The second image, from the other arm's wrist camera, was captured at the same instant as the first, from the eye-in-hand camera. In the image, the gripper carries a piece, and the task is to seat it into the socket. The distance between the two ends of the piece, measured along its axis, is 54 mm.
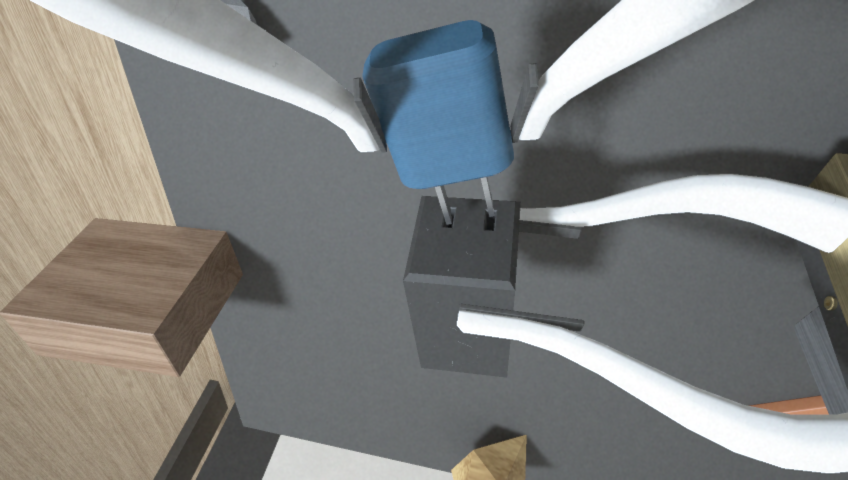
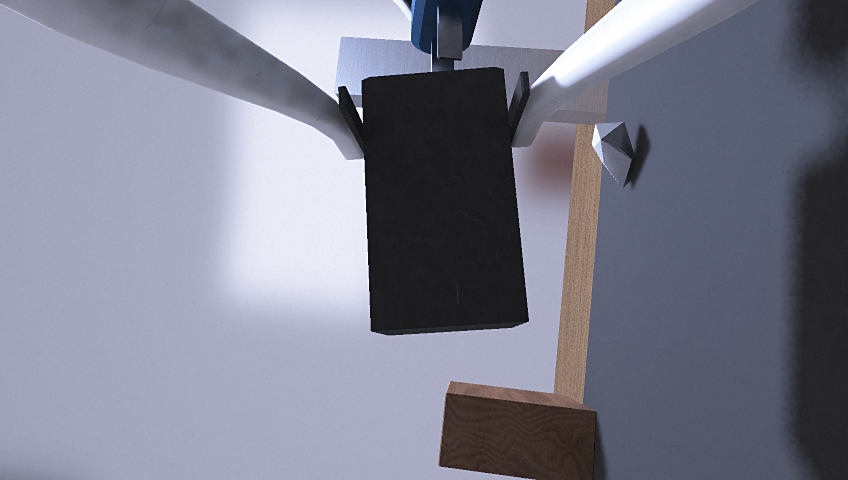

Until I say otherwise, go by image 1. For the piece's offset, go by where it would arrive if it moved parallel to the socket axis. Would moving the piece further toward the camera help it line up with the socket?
No

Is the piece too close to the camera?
Yes.

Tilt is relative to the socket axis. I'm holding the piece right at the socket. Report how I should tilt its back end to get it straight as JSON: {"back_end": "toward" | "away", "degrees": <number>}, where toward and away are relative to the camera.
{"back_end": "toward", "degrees": 5}

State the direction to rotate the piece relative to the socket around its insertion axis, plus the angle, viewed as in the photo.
clockwise, 10°

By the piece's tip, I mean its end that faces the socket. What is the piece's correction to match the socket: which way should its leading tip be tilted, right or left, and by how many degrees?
Left, 10 degrees

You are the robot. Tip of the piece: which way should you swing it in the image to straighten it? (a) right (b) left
b

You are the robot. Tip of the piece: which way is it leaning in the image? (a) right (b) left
a
